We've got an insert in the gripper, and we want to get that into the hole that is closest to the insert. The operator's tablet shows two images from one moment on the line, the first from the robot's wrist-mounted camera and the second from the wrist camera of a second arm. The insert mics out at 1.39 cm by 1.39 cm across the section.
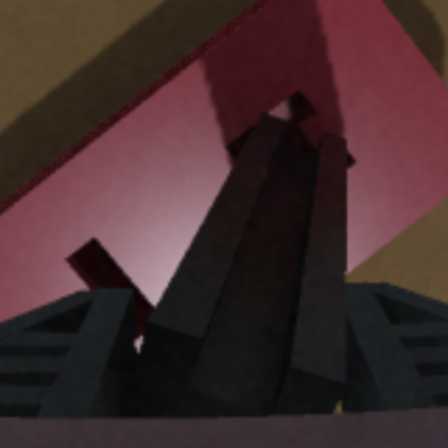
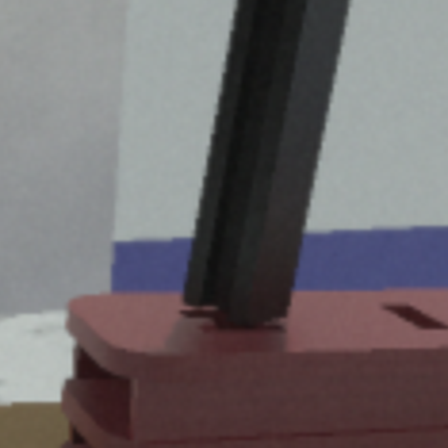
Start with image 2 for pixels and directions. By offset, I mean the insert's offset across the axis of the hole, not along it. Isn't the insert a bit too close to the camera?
No

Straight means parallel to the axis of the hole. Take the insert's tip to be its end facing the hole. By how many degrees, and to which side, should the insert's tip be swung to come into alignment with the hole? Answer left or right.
6.3 degrees, right

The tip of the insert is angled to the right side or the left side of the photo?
It is angled to the left side.

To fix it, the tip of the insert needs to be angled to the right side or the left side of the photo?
It needs to be angled to the right side.

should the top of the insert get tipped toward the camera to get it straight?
no

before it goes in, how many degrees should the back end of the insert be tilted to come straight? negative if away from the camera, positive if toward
-2.0°
